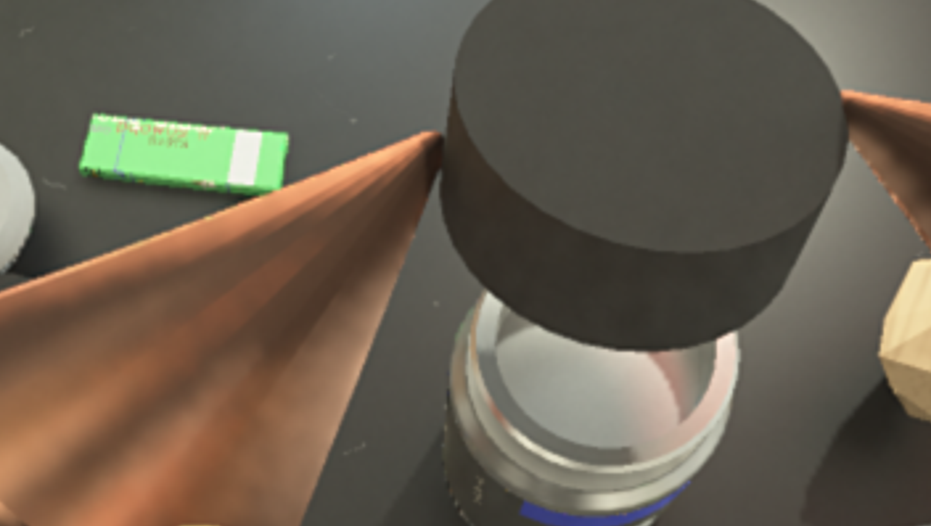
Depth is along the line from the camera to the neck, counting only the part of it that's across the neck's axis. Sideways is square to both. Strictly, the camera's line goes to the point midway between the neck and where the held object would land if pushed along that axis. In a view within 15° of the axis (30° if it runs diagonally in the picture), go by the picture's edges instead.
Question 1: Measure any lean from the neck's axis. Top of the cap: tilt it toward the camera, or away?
Toward
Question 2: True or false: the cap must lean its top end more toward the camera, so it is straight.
True
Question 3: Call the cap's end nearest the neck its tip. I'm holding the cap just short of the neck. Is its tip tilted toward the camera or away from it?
Toward the camera.
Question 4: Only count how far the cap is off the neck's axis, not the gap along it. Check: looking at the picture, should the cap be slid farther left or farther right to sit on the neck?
Farther right
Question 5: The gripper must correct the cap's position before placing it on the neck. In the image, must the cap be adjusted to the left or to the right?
To the right
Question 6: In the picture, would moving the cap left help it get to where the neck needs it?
No
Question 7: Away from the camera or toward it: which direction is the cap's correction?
Toward the camera.
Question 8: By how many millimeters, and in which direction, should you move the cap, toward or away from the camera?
3 mm toward the camera
